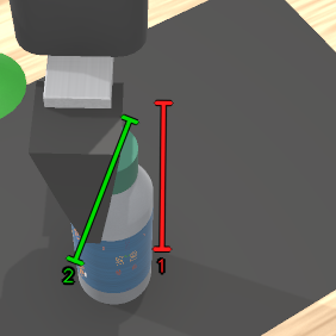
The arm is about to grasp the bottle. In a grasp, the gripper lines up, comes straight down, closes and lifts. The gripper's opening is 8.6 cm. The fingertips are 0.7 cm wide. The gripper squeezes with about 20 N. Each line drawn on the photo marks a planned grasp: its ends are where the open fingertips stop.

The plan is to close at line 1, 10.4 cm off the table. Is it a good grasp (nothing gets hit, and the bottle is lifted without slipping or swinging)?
No
